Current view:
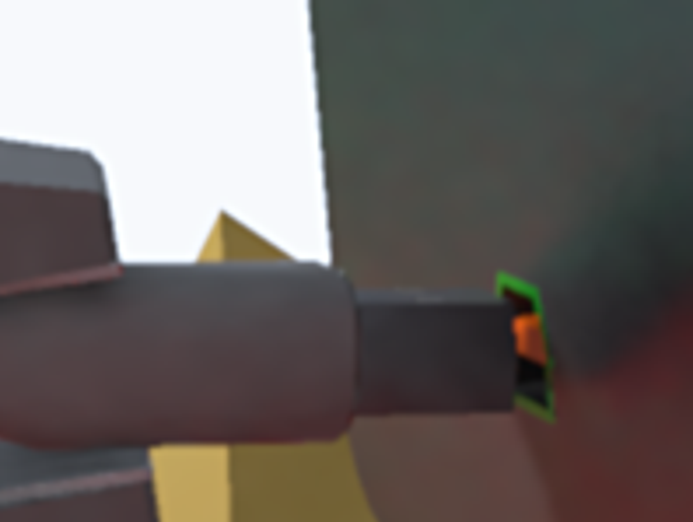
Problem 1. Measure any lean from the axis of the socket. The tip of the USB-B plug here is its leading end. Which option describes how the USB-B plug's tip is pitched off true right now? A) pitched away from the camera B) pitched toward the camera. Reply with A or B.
A

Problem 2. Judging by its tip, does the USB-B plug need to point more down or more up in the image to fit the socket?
up

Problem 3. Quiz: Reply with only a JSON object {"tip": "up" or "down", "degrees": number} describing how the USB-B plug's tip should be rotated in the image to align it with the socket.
{"tip": "up", "degrees": 8}

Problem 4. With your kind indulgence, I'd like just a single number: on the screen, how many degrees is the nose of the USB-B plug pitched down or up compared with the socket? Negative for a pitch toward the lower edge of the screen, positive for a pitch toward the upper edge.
-8°
